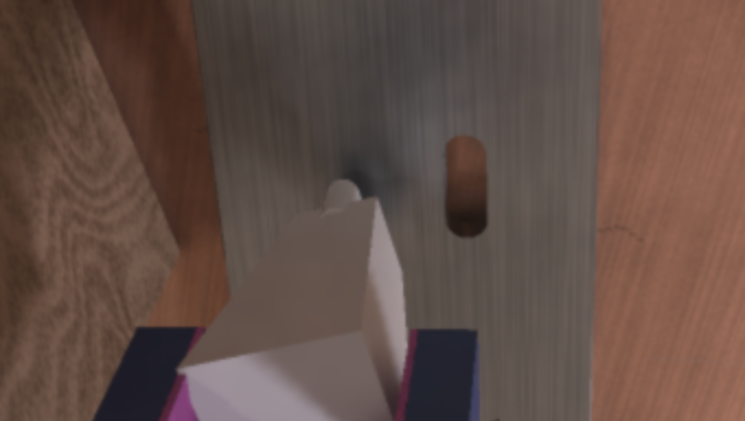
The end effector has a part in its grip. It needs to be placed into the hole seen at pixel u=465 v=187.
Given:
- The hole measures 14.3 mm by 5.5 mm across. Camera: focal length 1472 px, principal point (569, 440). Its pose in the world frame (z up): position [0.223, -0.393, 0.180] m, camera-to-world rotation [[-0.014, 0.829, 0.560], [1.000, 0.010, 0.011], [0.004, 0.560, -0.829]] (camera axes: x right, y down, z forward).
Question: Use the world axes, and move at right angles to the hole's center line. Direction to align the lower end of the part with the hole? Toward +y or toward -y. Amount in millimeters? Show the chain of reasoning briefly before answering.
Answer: Move to the right ≈ 12.8 mm, along [0.22, 0.97, 0.00]
Move away from the viewer ≈ -6.1 mm, along [0.97, -0.22, 0.00]
y: 12.8 × 0.97 + -6.1 × -0.22 = 13.8 mm
Final answer: +y, 13.8 mm
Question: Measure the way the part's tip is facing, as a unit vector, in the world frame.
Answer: [0.00, 0.00, -1.00]
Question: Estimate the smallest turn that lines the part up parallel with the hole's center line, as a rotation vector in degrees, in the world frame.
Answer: [0, 0, 0]
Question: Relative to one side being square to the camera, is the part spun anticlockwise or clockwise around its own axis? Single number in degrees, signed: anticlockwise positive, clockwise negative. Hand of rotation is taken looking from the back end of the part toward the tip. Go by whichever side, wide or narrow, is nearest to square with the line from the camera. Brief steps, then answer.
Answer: Across its tip, its midline runs from (341, 225) to (368, 219)
Square to the camera, that would run from (341, 218) to (368, 226)
So it's rolled about 31° anticlockwise
Final answer: 31
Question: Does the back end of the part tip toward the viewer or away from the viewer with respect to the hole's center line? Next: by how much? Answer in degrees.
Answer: 0°
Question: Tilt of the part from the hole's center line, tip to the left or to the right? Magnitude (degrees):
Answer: 0°
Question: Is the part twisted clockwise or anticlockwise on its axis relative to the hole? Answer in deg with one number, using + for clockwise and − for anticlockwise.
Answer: -14
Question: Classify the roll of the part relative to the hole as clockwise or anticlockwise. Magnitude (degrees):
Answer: Anticlockwise, 14°
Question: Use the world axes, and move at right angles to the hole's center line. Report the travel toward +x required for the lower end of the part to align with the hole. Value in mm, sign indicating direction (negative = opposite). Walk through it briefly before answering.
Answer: Move to the right ≈ 12.8 mm, along [0.22, 0.97, 0.00]
Move away from the viewer ≈ -6.1 mm, along [0.97, -0.22, 0.00]
x: 12.8 × 0.22 + -6.1 × 0.97 = -3.1 mm
Final answer: -3.1
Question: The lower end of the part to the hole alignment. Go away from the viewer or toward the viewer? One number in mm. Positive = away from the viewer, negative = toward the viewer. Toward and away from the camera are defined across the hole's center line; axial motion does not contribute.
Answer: -6.1
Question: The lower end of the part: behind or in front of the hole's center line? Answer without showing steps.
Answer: Behind
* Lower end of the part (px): (355, 222)
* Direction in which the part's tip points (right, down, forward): [-0.01, -0.56, 0.83]
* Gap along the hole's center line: 4.0 mm
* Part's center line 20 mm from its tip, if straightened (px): (334, 298)
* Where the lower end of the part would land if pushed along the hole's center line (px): (358, 208)
